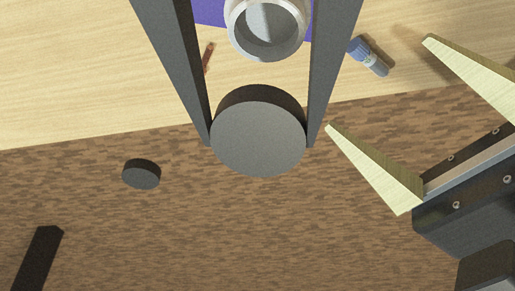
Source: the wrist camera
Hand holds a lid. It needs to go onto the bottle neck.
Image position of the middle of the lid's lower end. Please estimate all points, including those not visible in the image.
(260, 123)

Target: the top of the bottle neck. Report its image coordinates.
(266, 32)

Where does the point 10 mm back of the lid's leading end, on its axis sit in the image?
(258, 136)

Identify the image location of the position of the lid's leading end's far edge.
(257, 157)

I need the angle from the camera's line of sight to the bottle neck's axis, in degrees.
35

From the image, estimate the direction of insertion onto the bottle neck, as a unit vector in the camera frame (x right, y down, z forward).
[0.05, -0.77, 0.63]

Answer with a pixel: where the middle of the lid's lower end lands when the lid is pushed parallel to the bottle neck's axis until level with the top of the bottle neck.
(263, 70)

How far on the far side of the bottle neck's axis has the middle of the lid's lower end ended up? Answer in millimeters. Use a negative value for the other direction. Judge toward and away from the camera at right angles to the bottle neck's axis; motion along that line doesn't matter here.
24

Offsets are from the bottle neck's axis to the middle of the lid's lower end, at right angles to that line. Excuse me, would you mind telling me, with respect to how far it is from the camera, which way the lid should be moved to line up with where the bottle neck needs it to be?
Nearer the camera

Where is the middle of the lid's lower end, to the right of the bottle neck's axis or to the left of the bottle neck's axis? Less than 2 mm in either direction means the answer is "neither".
neither

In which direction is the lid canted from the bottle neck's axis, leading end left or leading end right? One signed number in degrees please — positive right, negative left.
3

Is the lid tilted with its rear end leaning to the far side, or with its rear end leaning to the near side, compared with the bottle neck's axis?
Near side

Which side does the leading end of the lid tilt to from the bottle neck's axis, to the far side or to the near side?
Far side
